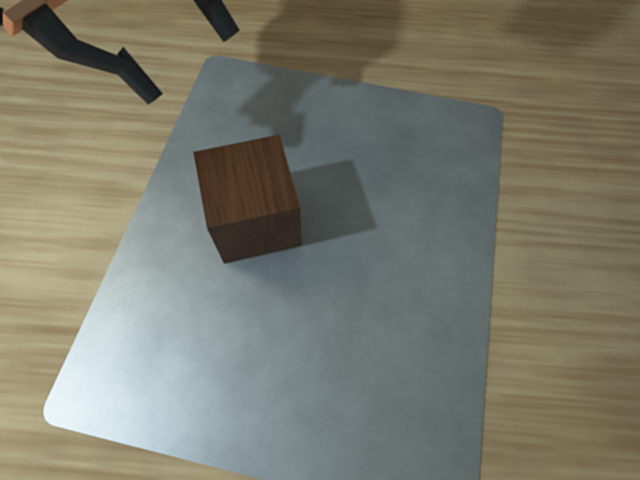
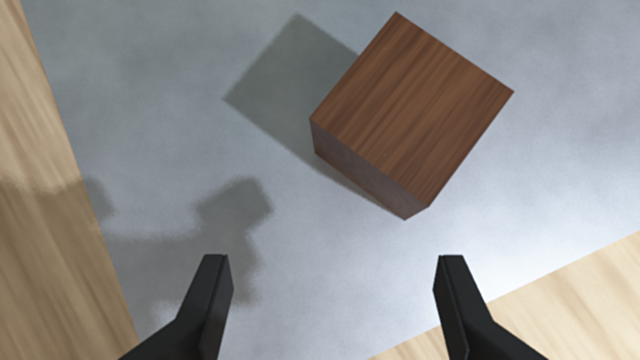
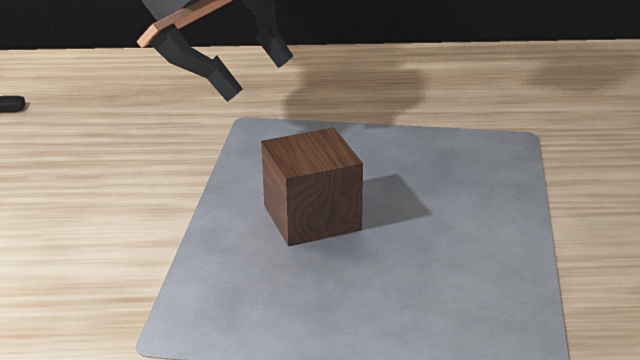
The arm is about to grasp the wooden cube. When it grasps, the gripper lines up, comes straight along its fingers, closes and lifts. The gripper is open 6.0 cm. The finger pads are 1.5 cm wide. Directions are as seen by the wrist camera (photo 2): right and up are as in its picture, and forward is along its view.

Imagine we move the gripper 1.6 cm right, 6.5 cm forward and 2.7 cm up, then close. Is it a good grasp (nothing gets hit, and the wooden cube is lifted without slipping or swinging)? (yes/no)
no

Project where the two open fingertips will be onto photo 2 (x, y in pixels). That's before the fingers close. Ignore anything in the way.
(297, 179) and (433, 179)

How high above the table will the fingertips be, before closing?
2.7 cm
